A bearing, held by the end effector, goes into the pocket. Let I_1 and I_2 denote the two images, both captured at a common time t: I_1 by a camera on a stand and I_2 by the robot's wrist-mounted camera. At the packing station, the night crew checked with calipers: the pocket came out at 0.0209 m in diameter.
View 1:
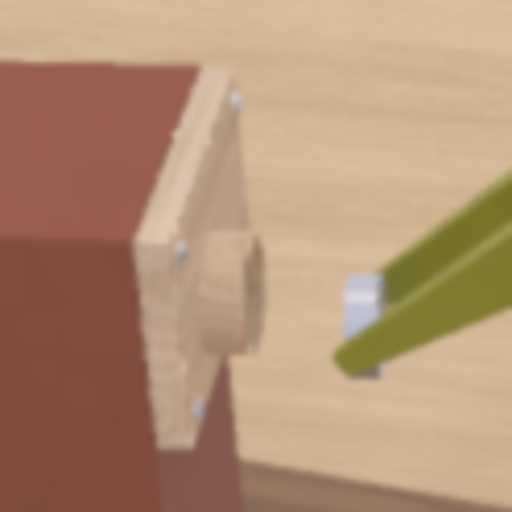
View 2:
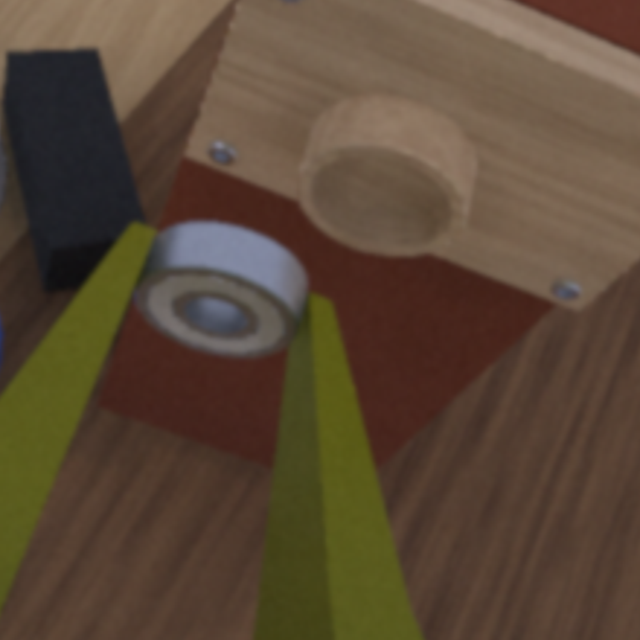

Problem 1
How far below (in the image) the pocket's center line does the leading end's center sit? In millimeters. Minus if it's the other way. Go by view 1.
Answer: +6
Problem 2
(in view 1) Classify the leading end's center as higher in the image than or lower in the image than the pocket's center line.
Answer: lower
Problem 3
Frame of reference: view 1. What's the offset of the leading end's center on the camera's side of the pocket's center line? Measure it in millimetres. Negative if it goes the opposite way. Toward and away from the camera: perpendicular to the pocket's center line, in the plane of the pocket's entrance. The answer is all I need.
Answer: +17
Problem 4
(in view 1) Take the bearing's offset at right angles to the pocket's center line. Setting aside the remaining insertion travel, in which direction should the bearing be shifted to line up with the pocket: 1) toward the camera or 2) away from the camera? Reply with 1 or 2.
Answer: 2
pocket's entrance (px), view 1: [255, 294]
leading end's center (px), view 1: [349, 327]
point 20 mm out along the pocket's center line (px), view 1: [351, 297]
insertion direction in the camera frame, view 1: [-0.99, -0.05, 0.14]
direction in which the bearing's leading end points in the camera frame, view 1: [-1.00, -0.02, 0.10]
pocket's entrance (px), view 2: [379, 204]
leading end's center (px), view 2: [227, 272]
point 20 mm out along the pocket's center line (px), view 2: [350, 319]
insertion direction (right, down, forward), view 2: [0.22, -0.80, 0.56]
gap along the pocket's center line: 23 mm
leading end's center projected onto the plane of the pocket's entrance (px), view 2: [272, 141]
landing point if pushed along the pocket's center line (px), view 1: [238, 323]
